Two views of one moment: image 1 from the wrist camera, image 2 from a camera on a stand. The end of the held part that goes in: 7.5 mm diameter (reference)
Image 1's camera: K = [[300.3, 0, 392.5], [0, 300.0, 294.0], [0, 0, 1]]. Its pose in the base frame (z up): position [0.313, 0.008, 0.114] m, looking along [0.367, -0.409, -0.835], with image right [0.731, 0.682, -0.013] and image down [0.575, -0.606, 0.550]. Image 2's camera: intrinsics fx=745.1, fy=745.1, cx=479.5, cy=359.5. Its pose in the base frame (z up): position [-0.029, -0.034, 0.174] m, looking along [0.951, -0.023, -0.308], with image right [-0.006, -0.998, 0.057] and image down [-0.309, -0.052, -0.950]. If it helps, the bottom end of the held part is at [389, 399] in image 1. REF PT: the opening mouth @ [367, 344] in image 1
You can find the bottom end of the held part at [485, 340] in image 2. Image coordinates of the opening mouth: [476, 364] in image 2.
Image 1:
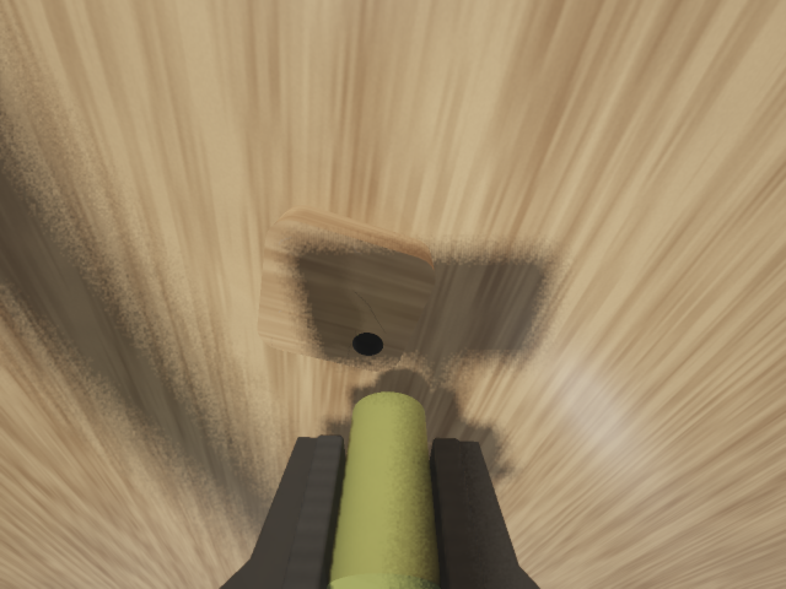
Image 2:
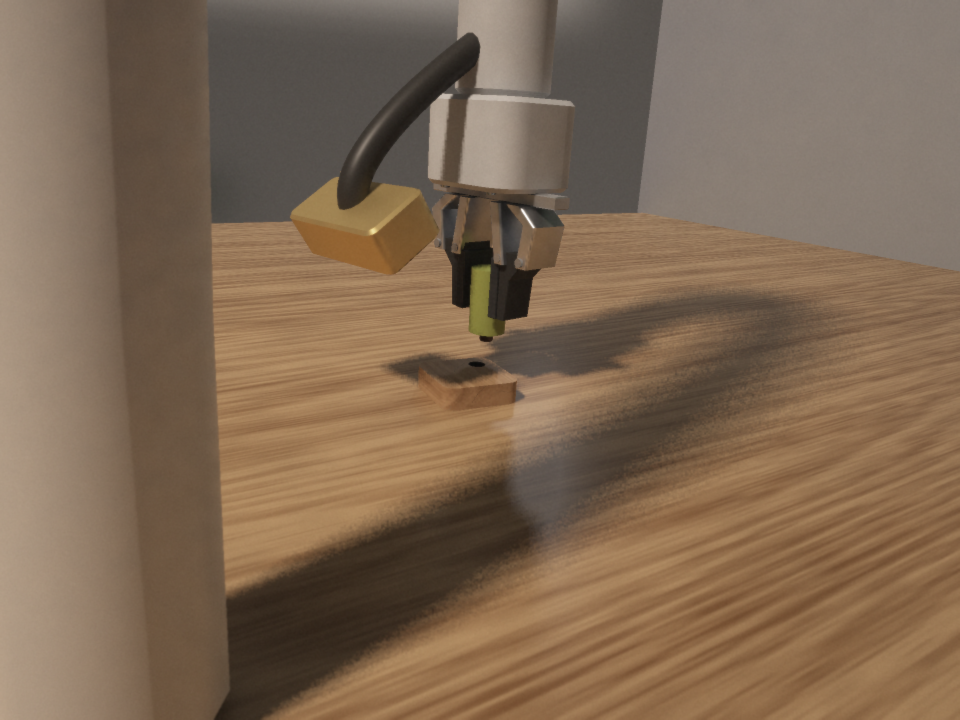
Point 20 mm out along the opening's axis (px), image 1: [360, 403]
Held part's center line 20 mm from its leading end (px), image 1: [387, 472]
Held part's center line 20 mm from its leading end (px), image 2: [488, 304]
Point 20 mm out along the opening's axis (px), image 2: [478, 328]
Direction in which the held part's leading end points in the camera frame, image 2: [-0.06, 0.95, 0.31]
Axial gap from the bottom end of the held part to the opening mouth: 9.7 mm
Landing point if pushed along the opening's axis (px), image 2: [484, 357]
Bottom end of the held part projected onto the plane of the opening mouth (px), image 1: [390, 373]

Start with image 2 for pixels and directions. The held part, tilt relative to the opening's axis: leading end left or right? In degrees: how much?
0 degrees

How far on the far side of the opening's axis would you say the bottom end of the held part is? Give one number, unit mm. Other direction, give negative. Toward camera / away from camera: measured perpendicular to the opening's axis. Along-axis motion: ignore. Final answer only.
13.0

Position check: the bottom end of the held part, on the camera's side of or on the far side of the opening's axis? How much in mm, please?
Far side, 13.0 mm

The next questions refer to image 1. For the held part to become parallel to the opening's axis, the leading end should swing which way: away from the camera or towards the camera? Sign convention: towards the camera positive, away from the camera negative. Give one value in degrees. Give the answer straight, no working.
0
